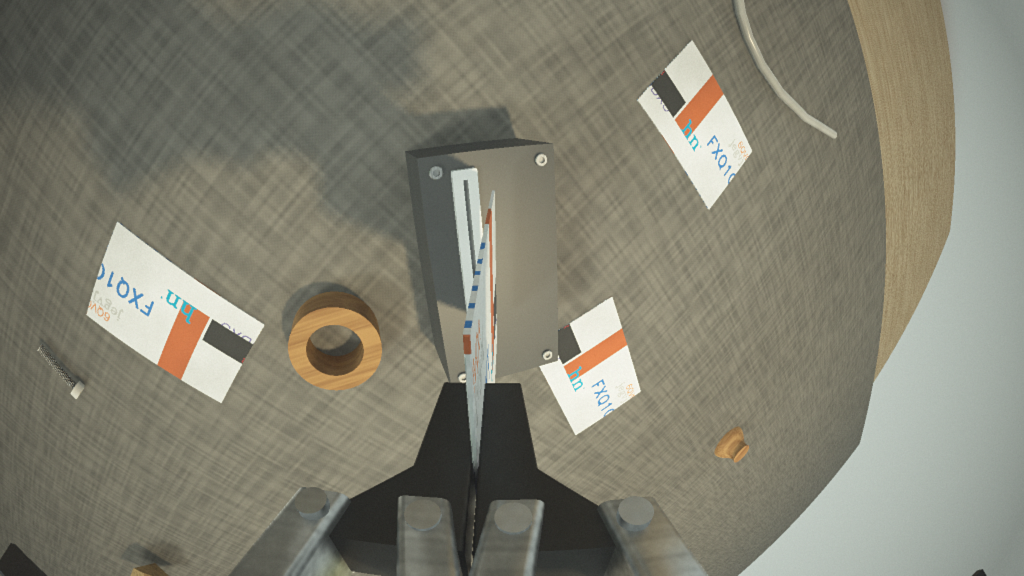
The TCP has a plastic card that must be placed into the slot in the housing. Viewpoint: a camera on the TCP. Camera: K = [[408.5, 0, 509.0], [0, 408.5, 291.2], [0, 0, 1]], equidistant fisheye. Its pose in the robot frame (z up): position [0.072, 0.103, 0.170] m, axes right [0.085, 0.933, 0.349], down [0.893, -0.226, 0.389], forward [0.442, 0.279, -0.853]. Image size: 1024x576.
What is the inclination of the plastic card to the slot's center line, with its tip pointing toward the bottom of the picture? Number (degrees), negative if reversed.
-1
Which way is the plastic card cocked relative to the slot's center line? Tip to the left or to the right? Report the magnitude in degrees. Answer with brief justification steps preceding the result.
Tip at (494, 270)
50 mm back along its center line: (487, 354)
If it were straight, that would be at (563, 344)
The difference has a component of 72.4 px to the left
At about 4.14 px/mm, that's 72.4 / 4.14 = 17.5 mm
Its tail end leans asin(17.5 / 50) = 20° that way, so its tip points to the right
Final answer: Right, 20°
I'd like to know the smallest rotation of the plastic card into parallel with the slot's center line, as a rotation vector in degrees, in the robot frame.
[-20, 1, 0]
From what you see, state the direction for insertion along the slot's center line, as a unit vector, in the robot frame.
[0.00, 0.00, -1.00]
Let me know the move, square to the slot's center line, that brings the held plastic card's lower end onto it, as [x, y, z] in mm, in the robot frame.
[-2.3, -4.3, 0.0]
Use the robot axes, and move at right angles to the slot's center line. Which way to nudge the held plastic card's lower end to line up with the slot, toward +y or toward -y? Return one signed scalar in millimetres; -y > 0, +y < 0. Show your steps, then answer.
Move to the right ≈ -4.5 mm, along [0.09, 1.00, 0.00]
Move toward the bottom of the picture ≈ -1.9 mm, along [1.00, -0.09, 0.00]
y: -4.5 × 1.0 + -1.9 × -0.09 = -4.3 mm
Final answer: +4.3
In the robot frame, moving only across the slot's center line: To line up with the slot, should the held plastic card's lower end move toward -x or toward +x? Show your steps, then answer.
Move to the right ≈ -4.5 mm, along [0.09, 1.00, 0.00]
Move toward the bottom of the picture ≈ -1.9 mm, along [1.00, -0.09, 0.00]
x: -4.5 × 0.09 + -1.9 × 1.0 = -2.3 mm
Final answer: -x
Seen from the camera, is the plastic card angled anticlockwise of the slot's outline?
No
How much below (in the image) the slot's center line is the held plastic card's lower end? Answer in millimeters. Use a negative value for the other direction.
+1.9
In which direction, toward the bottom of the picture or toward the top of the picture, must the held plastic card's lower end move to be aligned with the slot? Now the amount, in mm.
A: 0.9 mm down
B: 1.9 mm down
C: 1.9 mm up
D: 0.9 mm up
C
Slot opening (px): (473, 256)
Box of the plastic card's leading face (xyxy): [492, 194, 496, 335]
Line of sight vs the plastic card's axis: 22°
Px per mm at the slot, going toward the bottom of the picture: 2.7
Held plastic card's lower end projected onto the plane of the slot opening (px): (485, 260)
